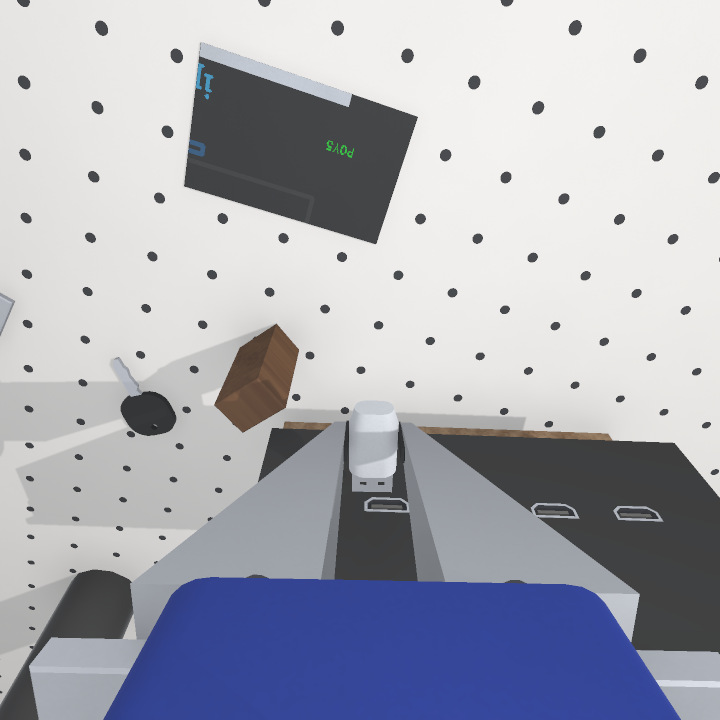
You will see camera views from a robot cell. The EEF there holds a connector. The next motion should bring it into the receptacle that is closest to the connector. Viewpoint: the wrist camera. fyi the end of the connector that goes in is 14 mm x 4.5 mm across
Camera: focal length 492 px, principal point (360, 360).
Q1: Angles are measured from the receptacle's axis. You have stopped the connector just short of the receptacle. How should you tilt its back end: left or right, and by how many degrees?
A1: Right, 1.8°

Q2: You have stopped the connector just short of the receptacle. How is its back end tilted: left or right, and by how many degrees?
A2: Left, 1.8°

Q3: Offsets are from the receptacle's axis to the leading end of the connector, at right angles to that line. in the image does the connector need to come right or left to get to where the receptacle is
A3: right

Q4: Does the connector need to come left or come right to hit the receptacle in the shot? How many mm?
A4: Right, 5.9 mm
